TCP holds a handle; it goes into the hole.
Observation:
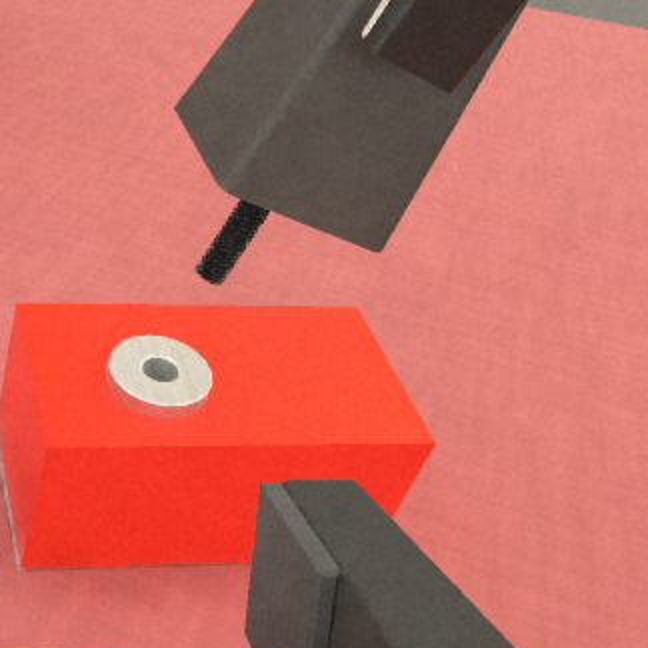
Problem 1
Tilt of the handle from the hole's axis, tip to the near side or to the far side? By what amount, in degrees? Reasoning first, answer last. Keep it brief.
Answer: If it were straight, the handle would be seen about 56° from end-on
It's seen about 69° from end-on
Its rear end leans 69 - 56 = 13° to the far side, so its tip points to the near side
Final answer: 13 deg to the near side
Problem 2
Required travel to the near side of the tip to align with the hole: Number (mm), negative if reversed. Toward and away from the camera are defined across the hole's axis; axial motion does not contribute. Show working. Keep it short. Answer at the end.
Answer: Tip at (208,276), hole at (160,368)
Gap along the axis ≈ 28.1 mm
Pushed straight in, it lands at (172,388)
Its miss has a component of 15.9 px to the near side
Scale that way ≈ 3.18 px/mm
Offset = 15.9 / 3.18 = 5.0 mm
Final answer: -5.0
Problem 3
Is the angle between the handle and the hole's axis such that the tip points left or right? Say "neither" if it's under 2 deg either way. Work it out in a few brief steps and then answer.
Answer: Tip at (208,276)
30 mm back along its center line: (303,133)
If it were straight, that would be at (255,128)
The difference has a component of 48.7 px right
At about 6.19 px/mm, that's 48.7 / 6.19 = 7.9 mm
Its rear end leans asin(7.9 / 30) = 15° that way, so its tip points left
Final answer: left
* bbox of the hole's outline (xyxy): [142, 356, 178, 380]
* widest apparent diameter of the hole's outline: 37 px
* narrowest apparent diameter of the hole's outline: 23 px
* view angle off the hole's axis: 50 deg
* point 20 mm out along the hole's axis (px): (184,291)
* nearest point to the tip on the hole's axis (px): (194,256)
